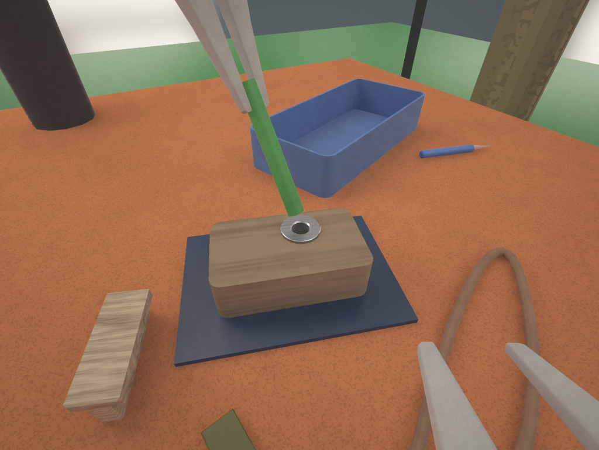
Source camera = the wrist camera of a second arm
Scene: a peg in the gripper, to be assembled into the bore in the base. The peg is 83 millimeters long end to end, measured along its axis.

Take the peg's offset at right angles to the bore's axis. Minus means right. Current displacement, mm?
3 mm
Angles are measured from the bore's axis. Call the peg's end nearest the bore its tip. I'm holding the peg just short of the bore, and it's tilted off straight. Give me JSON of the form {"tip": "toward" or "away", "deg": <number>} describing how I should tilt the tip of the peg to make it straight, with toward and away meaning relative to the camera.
{"tip": "away", "deg": 20.9}
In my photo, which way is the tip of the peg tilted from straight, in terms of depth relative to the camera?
Toward the camera
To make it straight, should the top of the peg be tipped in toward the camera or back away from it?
It should be tipped 20.9 degrees in toward the camera.
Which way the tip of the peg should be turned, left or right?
It should be turned to the left.
